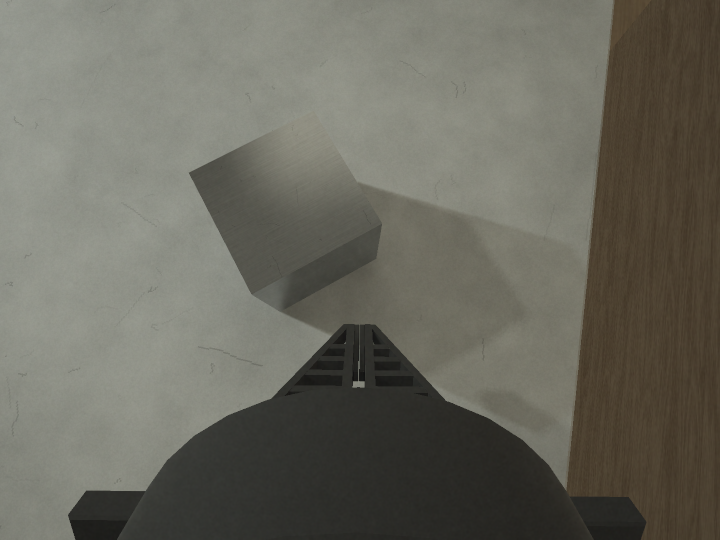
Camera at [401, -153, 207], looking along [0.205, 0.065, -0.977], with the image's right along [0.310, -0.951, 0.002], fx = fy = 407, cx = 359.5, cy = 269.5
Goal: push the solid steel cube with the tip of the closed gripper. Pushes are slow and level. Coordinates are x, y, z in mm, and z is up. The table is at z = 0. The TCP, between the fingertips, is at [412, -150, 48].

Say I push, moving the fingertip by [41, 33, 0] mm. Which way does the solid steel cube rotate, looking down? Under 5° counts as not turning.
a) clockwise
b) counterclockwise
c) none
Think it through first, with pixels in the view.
The push goes from [359, 329] to [314, 208].
In the view, it goes mostly up.
The center of mass is at [295, 221]. Projected to the push's height, it's at [287, 205].
The push's line passes right of the center of mass.
Pushing up, right of the center of mass, turns it counterclockwise.
Answer: b
